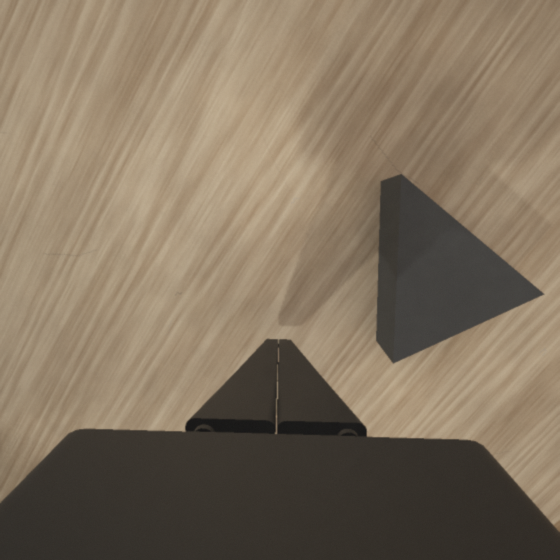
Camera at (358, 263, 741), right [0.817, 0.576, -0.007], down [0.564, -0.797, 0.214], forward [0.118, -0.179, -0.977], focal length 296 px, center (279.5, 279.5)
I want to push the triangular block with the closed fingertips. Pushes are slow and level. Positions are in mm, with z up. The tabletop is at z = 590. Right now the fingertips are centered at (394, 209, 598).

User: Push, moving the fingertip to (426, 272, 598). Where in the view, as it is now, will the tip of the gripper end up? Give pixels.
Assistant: (403, 281)

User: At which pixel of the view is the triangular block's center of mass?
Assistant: (432, 275)

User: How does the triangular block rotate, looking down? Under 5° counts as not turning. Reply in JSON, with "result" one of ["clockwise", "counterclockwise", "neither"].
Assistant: {"result": "neither"}
